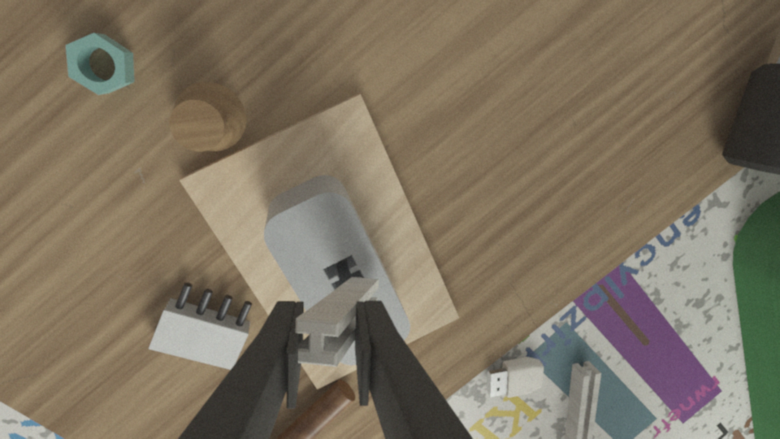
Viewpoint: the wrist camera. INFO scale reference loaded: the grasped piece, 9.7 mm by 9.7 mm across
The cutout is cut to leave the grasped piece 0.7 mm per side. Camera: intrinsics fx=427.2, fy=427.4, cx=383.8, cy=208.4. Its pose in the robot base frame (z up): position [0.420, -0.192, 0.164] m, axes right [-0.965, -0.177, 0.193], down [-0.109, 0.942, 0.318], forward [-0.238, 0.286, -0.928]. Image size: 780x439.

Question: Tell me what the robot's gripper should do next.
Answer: Swing the grasped piece's rear end 13.9° right and 23.1° farther from the camera, pivoting on its tip. Roll it 27.1° counterclockwise, as seen from its rear end. Move the grasped piece 5.5 mm left and 7.1 mm closer to the camera. Then guide it straight in.

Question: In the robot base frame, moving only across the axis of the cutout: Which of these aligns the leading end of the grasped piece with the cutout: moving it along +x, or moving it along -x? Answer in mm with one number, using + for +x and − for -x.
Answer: 7.8

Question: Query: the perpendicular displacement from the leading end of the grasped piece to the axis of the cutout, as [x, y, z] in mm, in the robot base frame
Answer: [7.8, -4.5, 0.0]

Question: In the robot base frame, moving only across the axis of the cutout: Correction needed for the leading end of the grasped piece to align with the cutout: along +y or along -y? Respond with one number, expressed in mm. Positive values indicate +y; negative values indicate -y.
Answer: -4.5

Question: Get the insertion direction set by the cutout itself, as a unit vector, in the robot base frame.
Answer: [0.00, 0.00, -1.00]

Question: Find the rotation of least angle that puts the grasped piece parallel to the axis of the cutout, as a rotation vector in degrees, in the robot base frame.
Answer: [-16, -22, 0]
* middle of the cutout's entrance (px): (344, 274)
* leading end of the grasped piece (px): (364, 291)
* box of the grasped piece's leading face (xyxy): [352, 278, 377, 304]
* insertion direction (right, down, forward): [-0.19, -0.32, 0.93]
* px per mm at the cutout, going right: 2.8
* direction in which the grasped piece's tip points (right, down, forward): [0.14, 0.00, 0.99]
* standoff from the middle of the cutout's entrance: 2.9 mm
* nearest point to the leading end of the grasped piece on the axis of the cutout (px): (345, 278)
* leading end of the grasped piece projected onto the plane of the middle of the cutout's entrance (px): (363, 287)
